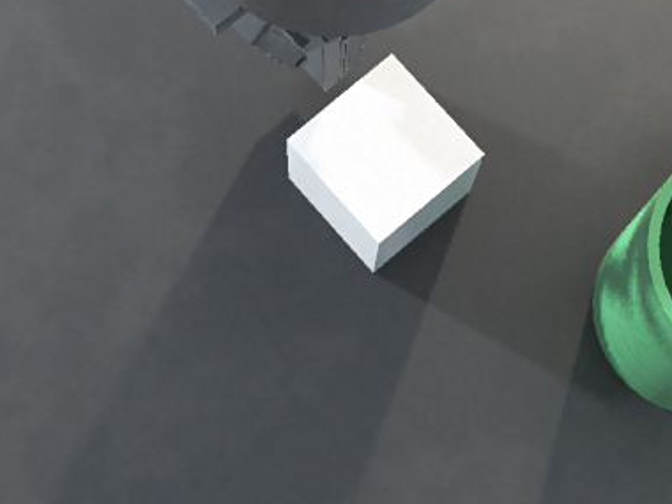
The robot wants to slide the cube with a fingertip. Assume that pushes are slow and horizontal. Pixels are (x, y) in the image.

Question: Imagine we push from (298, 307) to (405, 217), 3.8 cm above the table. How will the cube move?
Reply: It slides, and turns counterclockwise by about 25° (seen from above).
